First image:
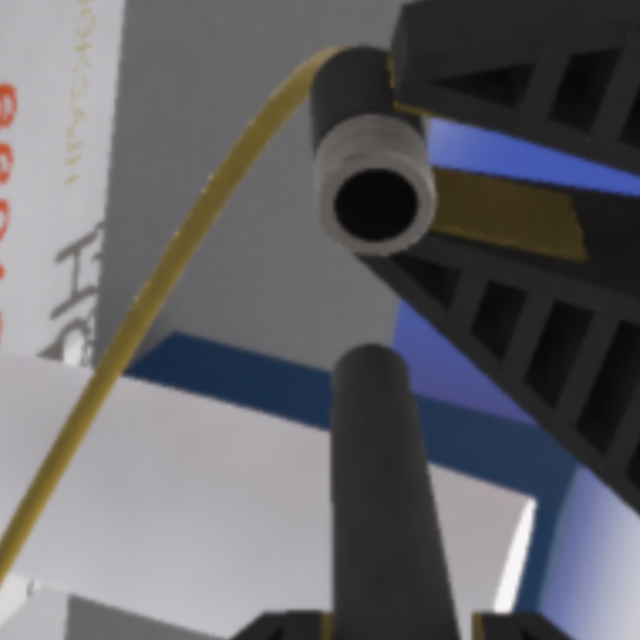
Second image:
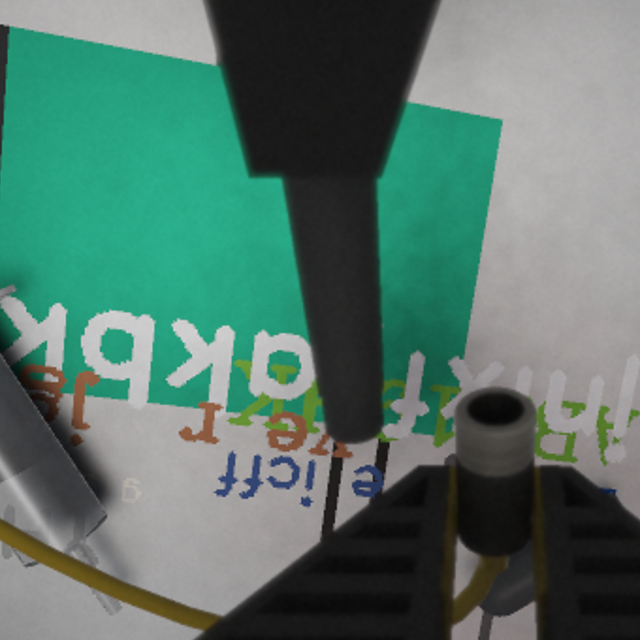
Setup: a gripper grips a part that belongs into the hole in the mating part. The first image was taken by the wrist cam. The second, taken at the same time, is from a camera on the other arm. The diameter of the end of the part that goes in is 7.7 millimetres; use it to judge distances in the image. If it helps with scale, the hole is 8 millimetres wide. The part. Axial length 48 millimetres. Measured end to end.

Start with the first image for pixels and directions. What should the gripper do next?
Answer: Move the part 2.3 mm right and 19.0 mm closer to the camera. Then guide it straight in.
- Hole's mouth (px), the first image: [376, 205]
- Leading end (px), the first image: [370, 373]
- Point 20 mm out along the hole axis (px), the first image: [390, 326]
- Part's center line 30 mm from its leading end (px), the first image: [390, 580]
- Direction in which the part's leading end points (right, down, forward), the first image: [-0.09, -0.60, 0.79]
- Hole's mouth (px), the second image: [495, 408]
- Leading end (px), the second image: [354, 426]
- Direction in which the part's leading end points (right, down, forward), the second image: [-0.02, 0.84, 0.55]
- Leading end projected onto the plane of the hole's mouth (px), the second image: [355, 427]
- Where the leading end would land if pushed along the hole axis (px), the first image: [370, 373]

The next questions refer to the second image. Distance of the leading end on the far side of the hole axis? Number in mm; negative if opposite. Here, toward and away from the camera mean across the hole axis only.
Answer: -2.6

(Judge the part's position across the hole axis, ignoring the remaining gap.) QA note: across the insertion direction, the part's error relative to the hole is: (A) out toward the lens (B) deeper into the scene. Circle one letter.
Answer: A

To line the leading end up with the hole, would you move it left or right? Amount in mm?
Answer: Right, 19.0 mm
